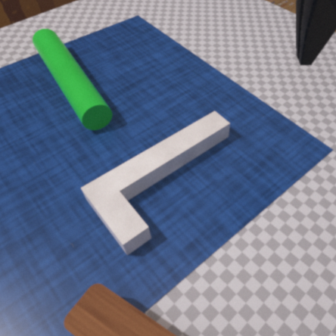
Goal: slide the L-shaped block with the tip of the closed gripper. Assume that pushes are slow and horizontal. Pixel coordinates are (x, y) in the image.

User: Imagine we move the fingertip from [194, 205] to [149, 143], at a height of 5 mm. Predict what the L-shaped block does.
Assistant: It slides, and turns counterclockwise by about 35° (seen from above).

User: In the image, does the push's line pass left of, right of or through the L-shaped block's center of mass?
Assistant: Right of it

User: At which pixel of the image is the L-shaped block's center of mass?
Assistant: [154, 172]

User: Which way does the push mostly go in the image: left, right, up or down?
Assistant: up
